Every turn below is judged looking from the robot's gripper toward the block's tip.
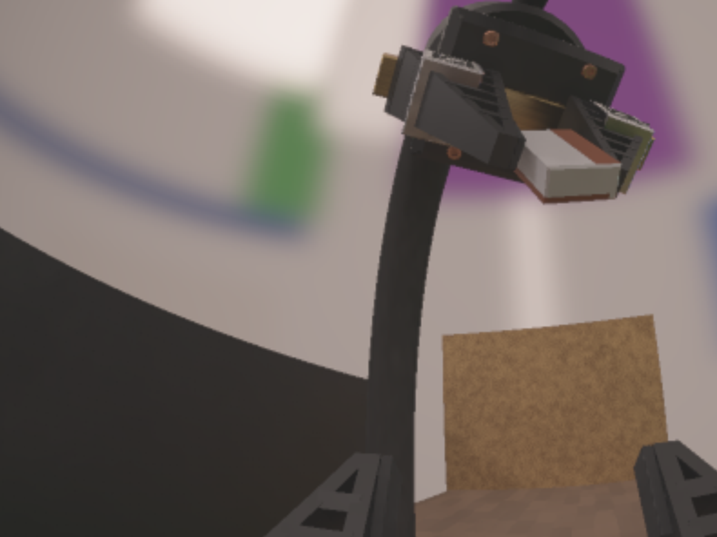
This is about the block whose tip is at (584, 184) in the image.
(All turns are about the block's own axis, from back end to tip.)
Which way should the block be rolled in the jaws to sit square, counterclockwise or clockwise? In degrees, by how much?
15.3° counterclockwise
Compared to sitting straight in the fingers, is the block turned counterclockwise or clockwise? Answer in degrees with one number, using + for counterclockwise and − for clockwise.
-15.3
